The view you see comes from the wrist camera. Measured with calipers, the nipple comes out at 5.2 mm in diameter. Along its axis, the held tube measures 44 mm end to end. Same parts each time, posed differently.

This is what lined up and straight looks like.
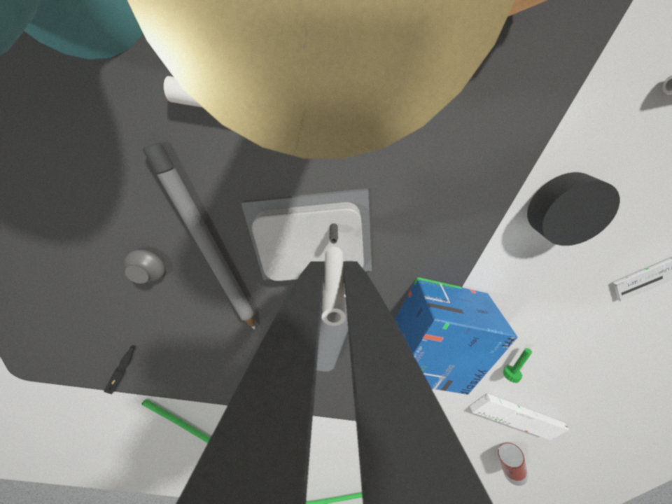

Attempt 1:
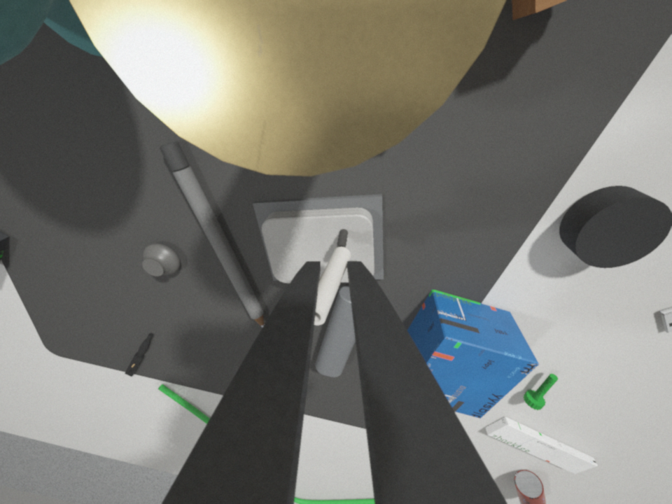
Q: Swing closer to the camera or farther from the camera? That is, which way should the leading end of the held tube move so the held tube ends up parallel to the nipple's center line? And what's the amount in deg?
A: Farther, 2°
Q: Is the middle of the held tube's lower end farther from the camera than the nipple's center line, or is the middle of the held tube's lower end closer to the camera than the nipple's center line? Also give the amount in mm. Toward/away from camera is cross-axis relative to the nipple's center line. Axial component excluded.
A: Closer, 0.6 mm
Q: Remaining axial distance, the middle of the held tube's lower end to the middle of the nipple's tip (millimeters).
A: 6.8 mm

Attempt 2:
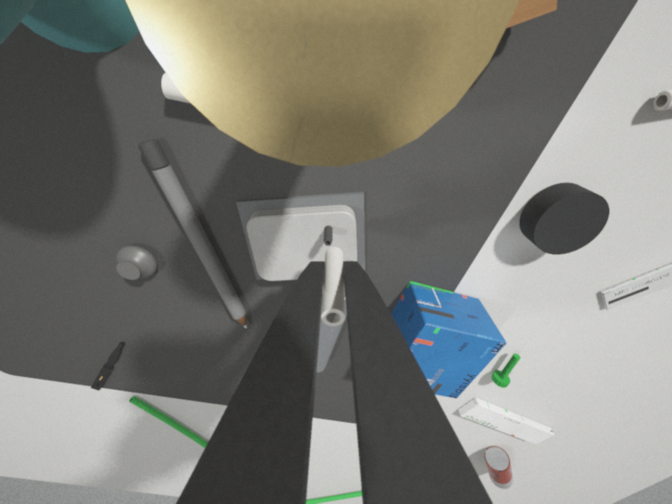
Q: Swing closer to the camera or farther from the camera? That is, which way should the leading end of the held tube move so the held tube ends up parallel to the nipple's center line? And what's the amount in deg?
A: 0°
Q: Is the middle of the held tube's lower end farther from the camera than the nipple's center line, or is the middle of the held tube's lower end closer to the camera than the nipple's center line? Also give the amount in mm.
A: Closer, 1.4 mm
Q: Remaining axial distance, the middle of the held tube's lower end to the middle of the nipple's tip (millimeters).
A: 13.5 mm

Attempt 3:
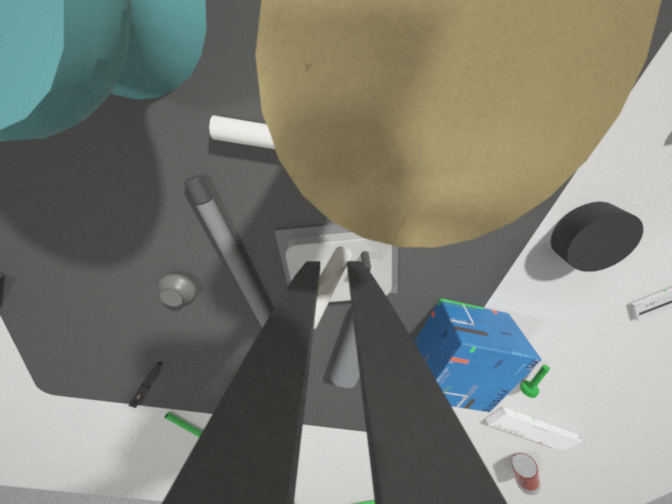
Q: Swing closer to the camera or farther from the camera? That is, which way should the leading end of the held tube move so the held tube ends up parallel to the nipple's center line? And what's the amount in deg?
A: Farther, 5°
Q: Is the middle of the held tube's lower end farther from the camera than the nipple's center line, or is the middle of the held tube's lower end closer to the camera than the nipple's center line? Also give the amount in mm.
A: Closer, 19.5 mm
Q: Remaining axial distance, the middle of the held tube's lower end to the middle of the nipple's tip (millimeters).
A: 10.4 mm

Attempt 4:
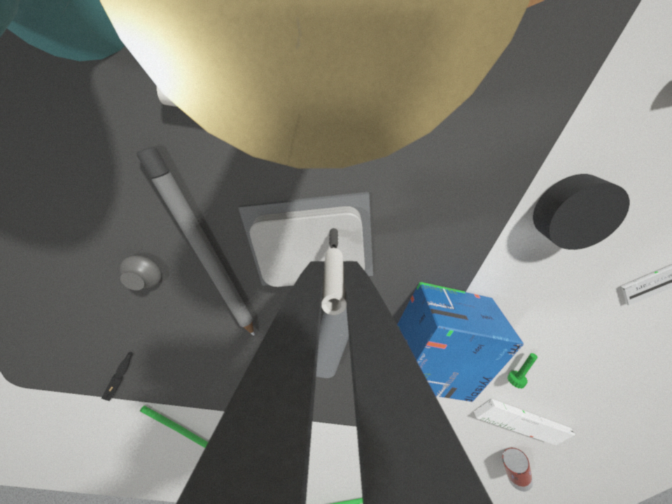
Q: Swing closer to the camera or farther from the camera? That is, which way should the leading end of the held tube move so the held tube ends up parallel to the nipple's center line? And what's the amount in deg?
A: Closer, 9°
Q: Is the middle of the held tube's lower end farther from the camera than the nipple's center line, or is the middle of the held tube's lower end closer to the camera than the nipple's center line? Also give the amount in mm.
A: Farther, 1.2 mm
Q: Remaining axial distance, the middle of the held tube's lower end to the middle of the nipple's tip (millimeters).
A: 7.8 mm

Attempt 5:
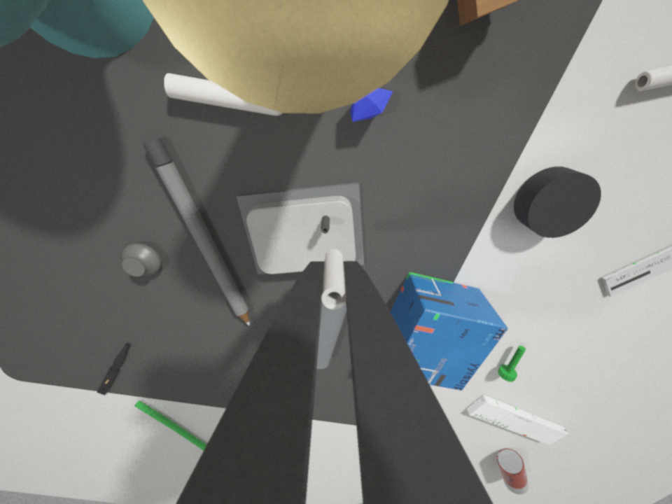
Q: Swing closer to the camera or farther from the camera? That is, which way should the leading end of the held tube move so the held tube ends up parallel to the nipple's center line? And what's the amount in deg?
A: Closer, 10°
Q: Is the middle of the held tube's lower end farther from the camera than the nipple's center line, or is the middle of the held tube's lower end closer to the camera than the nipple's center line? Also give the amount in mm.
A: Farther, 5.1 mm
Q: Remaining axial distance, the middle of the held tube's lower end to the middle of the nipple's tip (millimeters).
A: 20.9 mm

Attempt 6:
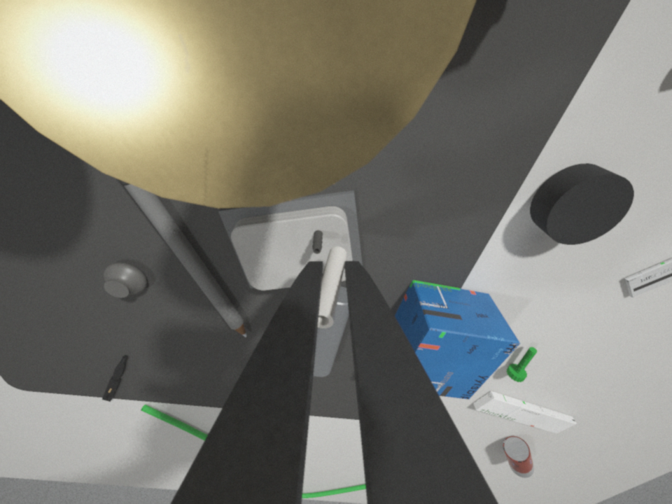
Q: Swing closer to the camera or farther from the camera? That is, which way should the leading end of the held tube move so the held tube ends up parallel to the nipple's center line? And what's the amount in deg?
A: Farther, 1°
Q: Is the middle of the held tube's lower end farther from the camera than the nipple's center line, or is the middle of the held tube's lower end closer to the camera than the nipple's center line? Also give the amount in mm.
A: Farther, 0.9 mm
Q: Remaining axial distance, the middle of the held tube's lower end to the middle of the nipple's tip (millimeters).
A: 0.8 mm

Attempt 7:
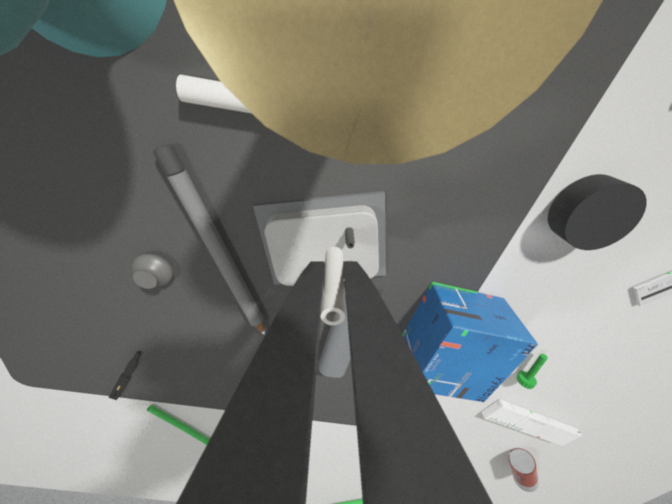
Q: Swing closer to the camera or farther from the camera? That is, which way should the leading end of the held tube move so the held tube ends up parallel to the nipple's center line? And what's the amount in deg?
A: Closer, 1°
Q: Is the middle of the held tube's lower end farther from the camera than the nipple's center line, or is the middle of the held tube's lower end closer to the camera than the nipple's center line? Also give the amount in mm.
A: Farther, 0.3 mm
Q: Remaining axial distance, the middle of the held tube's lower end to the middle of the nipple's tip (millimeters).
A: 7.4 mm
